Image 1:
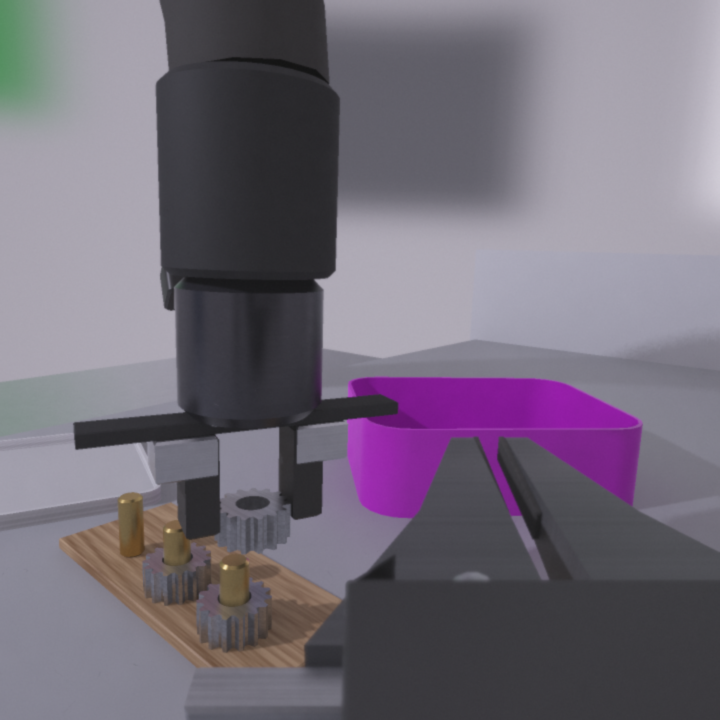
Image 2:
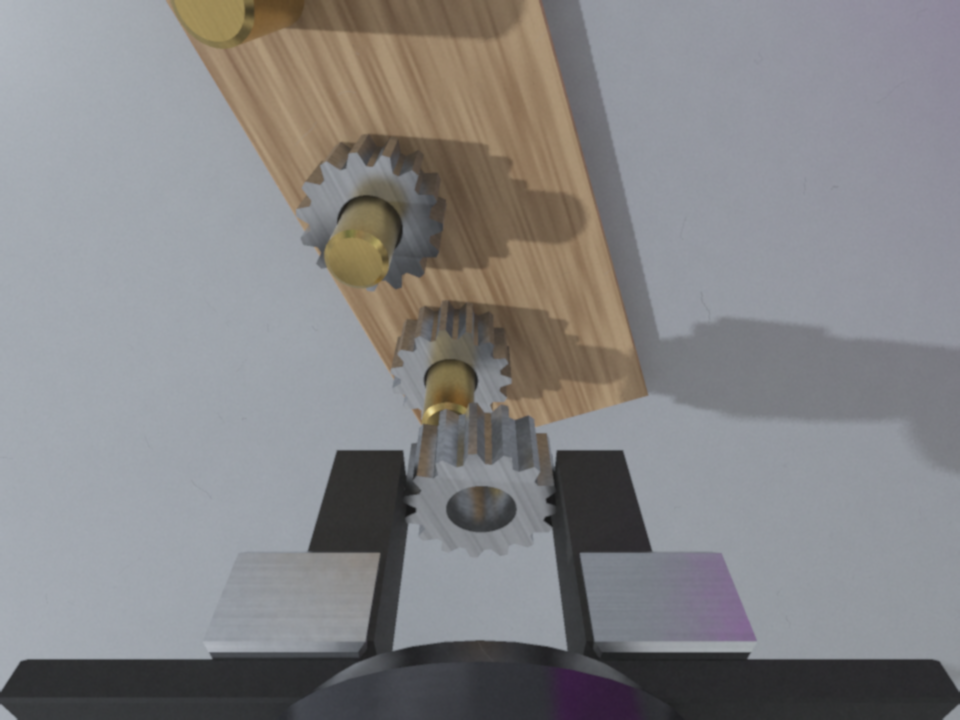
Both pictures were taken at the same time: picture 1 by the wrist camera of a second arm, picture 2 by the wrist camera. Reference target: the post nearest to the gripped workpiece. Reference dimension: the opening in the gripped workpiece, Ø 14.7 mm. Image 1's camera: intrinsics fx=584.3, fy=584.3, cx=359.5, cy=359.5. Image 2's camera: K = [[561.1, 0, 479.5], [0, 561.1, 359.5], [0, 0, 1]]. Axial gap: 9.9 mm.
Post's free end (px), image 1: (234, 559)
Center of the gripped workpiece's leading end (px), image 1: (252, 535)
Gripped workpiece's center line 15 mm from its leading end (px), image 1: (252, 503)
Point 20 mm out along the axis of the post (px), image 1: (234, 516)
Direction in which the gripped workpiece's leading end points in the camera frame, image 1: [-0.03, 0.98, 0.18]
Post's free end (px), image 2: (447, 425)
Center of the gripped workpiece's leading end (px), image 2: (481, 456)
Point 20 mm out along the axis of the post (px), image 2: (443, 489)
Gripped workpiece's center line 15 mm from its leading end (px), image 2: (481, 509)
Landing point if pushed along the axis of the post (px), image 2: (481, 427)
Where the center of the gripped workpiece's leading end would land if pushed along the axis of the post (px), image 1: (252, 556)
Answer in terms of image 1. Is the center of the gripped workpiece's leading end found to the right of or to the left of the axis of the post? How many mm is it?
Right, 7.9 mm
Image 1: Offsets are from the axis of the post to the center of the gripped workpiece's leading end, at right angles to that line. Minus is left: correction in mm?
-7.9 mm
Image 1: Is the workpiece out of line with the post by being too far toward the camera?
No
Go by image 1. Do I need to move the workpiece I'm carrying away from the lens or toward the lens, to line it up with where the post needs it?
I need to move it toward the lens.
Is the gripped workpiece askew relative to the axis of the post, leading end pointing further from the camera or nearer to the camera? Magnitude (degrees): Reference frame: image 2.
0°
